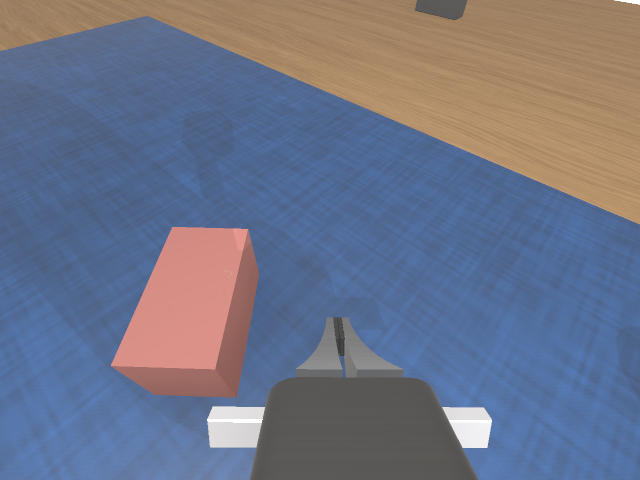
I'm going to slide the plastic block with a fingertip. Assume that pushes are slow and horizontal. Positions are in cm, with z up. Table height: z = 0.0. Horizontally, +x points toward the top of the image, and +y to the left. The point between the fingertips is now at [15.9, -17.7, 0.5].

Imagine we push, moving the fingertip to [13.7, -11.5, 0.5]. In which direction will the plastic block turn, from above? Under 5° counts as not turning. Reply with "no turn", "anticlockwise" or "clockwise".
clockwise

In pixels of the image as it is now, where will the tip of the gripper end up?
[203, 369]

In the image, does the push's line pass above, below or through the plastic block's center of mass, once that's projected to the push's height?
Below it
